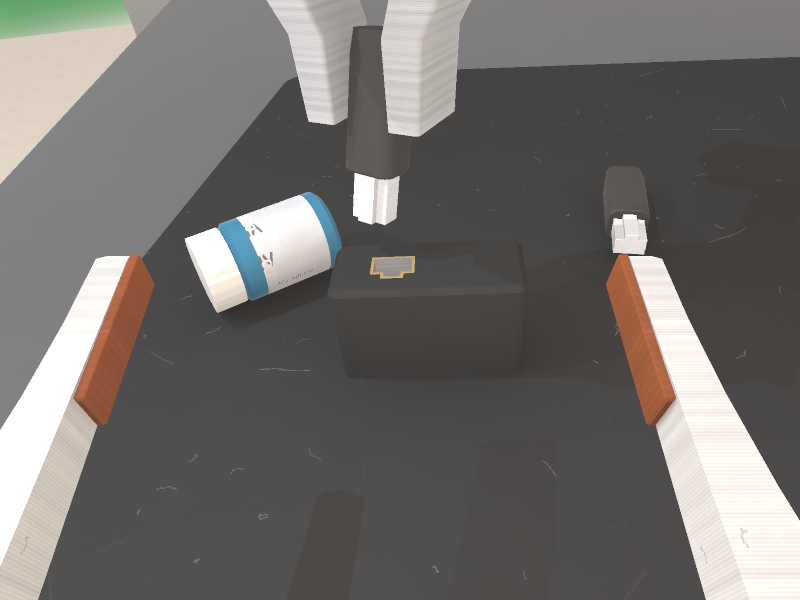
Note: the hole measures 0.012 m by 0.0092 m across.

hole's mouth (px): [392, 265]
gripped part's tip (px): [374, 217]
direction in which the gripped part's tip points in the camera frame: [-0.08, 0.86, 0.50]
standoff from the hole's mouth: 12.6 mm
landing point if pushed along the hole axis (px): [379, 250]
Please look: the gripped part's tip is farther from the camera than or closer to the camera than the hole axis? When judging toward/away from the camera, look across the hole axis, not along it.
farther
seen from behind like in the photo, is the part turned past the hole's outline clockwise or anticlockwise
clockwise
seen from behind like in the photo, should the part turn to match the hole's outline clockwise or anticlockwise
anticlockwise
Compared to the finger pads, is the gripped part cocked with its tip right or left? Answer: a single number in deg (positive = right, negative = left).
-4
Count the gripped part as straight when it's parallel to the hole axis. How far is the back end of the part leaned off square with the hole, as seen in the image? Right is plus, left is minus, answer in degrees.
11°
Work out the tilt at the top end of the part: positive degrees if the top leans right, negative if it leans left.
+11°
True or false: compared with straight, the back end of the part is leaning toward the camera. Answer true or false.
false
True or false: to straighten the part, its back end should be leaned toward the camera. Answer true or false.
true
